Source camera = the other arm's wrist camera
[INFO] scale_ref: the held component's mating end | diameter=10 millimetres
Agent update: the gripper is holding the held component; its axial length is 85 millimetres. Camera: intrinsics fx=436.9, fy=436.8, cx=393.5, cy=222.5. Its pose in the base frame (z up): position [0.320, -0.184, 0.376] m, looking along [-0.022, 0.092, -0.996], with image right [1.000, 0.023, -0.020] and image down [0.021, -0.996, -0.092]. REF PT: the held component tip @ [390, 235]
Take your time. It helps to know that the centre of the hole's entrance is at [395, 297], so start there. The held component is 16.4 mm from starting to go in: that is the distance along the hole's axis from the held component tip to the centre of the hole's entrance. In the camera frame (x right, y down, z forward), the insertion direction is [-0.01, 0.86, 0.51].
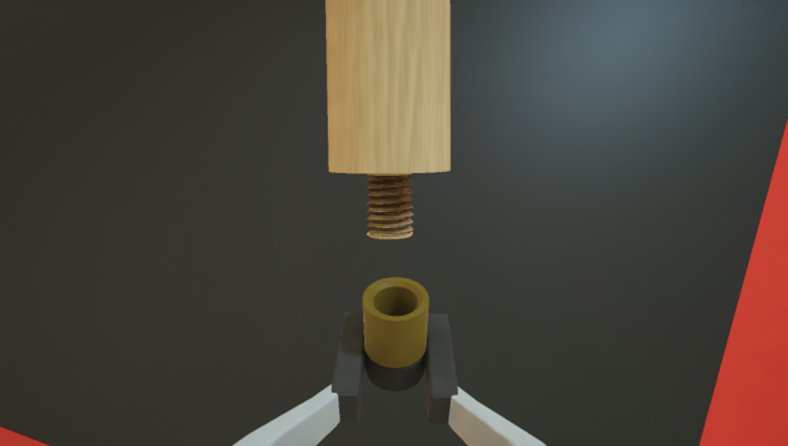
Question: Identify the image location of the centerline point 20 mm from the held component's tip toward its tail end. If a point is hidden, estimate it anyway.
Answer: [389, 139]
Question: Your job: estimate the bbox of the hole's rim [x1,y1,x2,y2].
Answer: [373, 283, 418, 313]
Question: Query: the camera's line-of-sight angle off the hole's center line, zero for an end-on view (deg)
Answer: 50
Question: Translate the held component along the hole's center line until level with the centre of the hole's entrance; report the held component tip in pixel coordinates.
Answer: [390, 295]
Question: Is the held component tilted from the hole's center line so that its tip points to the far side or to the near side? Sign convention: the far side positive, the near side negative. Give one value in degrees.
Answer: -21
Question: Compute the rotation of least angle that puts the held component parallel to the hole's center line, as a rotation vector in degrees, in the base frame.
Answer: [21, 1, -1]
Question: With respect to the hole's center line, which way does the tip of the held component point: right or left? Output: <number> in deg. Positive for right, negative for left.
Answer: 1
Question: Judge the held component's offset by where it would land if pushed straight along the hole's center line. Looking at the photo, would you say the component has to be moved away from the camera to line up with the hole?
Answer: No
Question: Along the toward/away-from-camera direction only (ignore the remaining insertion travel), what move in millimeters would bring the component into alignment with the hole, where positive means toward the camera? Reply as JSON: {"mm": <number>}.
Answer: {"mm": 0.8}
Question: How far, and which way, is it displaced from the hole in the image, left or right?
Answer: 1.4 mm left
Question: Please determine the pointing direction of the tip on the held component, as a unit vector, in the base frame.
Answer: [0.03, -0.97, -0.25]
